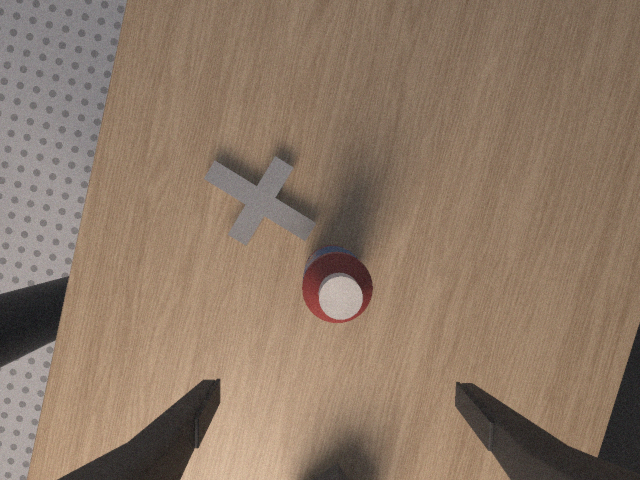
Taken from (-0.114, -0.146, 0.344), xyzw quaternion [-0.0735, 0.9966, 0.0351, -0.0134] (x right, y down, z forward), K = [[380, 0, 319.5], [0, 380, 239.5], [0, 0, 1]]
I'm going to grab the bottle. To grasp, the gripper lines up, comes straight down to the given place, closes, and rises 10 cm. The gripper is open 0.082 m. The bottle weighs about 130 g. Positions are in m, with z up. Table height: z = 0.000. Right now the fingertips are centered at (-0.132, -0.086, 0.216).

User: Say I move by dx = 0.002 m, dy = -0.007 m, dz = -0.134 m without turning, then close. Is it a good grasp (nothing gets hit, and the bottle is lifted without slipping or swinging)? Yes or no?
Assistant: Yes

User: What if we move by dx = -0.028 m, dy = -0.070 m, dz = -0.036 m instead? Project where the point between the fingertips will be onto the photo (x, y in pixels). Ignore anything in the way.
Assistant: (420, 205)

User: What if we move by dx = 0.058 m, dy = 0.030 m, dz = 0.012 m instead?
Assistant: (147, 476)
